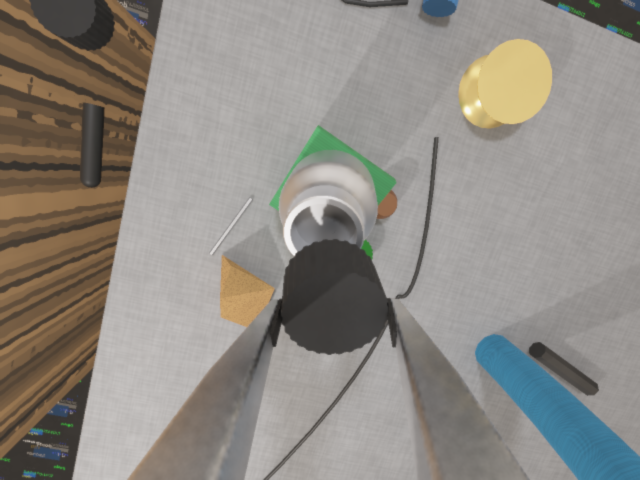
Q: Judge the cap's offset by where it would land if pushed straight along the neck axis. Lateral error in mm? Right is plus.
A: 7.3 mm

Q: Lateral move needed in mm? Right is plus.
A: -7.3 mm

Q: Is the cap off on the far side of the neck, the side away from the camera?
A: Yes

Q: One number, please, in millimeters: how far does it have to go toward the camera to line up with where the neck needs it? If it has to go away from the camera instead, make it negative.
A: +21.9 mm

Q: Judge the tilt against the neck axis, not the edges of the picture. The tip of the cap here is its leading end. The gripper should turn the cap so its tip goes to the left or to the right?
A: So the tip goes to the right.
